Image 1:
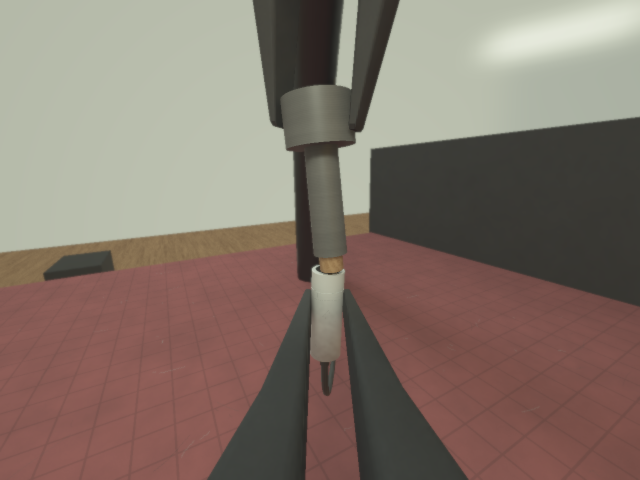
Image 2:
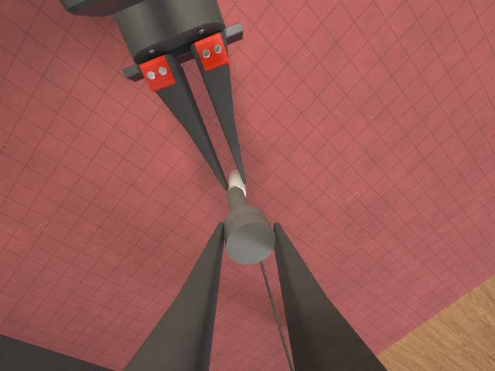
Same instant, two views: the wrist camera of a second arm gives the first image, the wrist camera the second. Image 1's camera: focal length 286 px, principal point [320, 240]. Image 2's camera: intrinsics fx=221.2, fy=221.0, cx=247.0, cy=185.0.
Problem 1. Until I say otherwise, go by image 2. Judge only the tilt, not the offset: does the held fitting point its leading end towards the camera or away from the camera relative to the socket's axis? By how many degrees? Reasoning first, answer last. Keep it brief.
If it were straight, the held fitting would be seen about 25° from end-on
It's seen about 26° from end-on
Its tail end leans 26 - 25 = 1° away from the camera, so its leading end points towards the camera
Final answer: 1° towards
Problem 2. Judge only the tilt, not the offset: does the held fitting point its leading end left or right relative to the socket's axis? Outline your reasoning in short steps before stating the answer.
Leading end at [233, 191]
50 mm back along its center line: [246, 228]
If it were straight, that would be at [234, 228]
The difference has a component of 12.0 px right
At about 1.79 px/mm, that's 12.0 / 1.79 = 6.7 mm
Its tail end leans asin(6.7 / 50) = 8° that way, so its leading end points left
Final answer: Left
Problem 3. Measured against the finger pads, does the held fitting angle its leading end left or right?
Left
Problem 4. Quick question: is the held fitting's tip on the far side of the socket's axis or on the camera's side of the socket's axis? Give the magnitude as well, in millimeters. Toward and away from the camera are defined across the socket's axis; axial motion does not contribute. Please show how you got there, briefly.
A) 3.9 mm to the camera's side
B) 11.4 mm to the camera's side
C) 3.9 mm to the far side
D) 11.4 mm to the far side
Image 2: leading end at [233, 191], socket at [237, 194]
Image 1: leading end at [331, 269], socket at [328, 269]
Let g be the gap along the axis, d the offset away from image 2's camera, and s the offset to the right in image 2
s ≈ -2.7 mm
In image 2 it looks -2.9 mm out along the axis: 0.44 g + 0.9 d + 0.02 s = -2.9
In image 1 it looks -0.1 mm out along the axis: 0.94 g + 0.33 d + 0.1 s = -0.1
Solving: g = 1.6 mm, d = -3.9 mm
Final answer: A
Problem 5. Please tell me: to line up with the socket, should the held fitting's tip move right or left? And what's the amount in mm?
2.7 mm right
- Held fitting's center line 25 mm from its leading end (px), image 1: [326, 207]
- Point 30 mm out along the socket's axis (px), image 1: [331, 197]
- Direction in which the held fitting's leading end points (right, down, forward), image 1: [0.09, 0.98, 0.20]
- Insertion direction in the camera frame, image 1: [-0.03, 0.97, 0.24]
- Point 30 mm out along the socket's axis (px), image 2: [238, 214]
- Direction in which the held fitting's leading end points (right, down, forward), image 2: [-0.19, -0.39, 0.90]
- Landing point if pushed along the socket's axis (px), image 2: [233, 190]
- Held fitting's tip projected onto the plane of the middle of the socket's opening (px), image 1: [331, 273]
